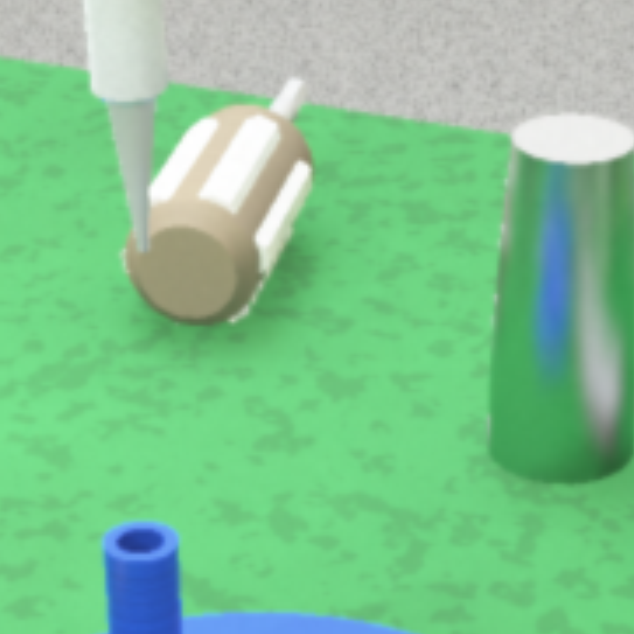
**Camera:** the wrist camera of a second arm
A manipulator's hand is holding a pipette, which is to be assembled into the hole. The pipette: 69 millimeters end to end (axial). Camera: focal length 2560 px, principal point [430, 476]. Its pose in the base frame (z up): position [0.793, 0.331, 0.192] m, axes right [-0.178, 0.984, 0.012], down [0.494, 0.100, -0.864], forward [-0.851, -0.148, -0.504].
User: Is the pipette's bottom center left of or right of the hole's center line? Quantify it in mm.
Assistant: 2.0 mm right
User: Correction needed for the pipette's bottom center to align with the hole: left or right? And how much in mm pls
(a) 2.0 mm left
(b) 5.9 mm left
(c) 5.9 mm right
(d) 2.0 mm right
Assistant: a
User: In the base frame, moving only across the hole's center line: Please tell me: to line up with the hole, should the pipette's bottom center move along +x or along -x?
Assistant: +x
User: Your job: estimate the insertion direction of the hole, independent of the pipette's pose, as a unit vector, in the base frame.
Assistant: [0.00, 0.00, -1.00]
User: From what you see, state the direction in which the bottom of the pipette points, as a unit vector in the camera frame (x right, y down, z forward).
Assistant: [0.01, 0.85, 0.53]
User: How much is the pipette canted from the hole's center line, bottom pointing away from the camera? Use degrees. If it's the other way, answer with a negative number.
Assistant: 1
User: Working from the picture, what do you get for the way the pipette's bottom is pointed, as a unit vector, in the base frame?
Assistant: [-0.03, 0.02, -1.00]
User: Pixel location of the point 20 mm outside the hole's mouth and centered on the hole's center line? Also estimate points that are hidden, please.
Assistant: [132, 393]
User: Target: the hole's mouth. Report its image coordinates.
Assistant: [140, 541]
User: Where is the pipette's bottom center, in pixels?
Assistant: [143, 250]
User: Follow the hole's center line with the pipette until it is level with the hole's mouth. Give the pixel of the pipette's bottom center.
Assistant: [157, 531]
